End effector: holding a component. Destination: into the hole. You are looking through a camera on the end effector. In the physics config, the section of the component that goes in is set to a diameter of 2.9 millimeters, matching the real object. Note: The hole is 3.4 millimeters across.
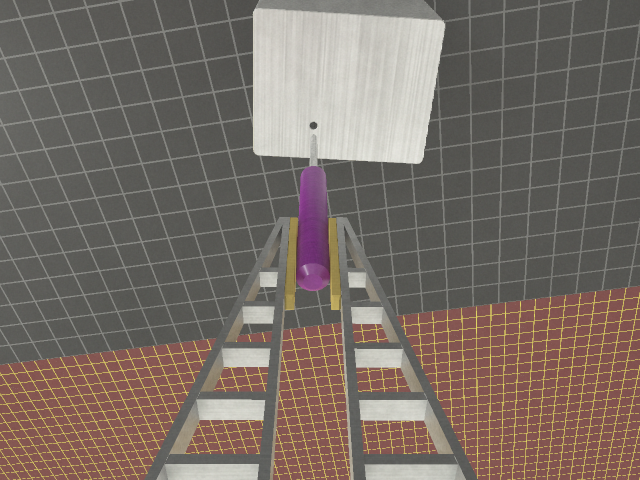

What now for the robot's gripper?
It's lined up and straight, so push it straight in.
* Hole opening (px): (313, 125)
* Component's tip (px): (313, 134)
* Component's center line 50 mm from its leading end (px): (313, 188)
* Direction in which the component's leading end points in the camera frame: [-0.01, -0.53, 0.85]
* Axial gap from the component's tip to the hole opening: 9.7 mm
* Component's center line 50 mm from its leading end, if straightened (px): (313, 188)
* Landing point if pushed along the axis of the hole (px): (313, 125)
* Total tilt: 0 deg
